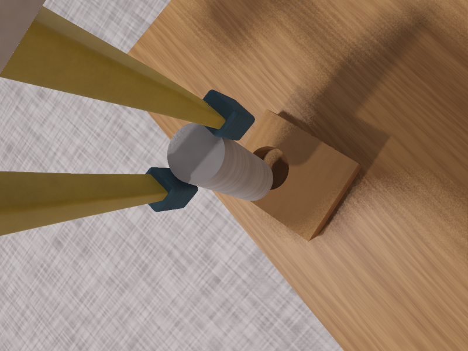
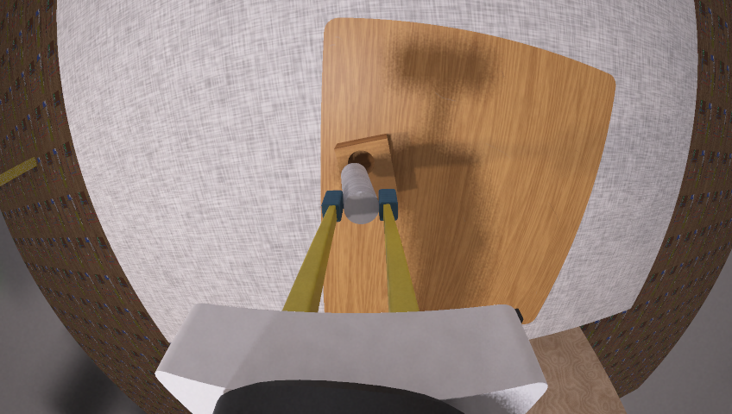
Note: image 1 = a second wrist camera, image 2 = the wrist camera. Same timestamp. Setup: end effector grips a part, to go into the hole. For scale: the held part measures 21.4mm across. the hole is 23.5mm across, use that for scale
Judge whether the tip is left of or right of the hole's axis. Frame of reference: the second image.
left
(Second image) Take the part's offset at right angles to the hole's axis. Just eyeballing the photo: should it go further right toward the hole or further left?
It should go further right.
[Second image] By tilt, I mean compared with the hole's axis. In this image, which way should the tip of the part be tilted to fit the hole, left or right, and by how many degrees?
Right, 7 degrees
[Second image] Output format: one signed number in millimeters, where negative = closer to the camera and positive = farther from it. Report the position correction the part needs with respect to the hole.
-4
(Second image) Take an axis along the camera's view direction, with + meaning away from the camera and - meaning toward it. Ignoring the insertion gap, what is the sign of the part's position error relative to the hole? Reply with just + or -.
+
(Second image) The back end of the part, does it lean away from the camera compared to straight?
No
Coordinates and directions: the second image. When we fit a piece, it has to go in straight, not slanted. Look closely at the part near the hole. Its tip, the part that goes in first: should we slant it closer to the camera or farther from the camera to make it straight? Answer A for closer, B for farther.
A
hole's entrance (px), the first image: (267, 168)
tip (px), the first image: (251, 179)
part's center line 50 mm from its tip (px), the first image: (213, 161)
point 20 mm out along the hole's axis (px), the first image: (255, 167)
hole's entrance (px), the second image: (361, 163)
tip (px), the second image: (354, 175)
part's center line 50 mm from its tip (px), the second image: (359, 197)
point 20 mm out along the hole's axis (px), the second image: (360, 170)
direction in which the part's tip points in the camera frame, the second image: [-0.10, -0.39, 0.92]
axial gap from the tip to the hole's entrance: 22 mm
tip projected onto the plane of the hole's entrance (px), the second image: (355, 166)
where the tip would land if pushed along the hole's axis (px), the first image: (265, 179)
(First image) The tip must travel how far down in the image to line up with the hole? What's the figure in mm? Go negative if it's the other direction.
-6
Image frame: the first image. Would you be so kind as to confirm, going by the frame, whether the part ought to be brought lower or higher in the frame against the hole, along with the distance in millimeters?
Higher, 6 mm
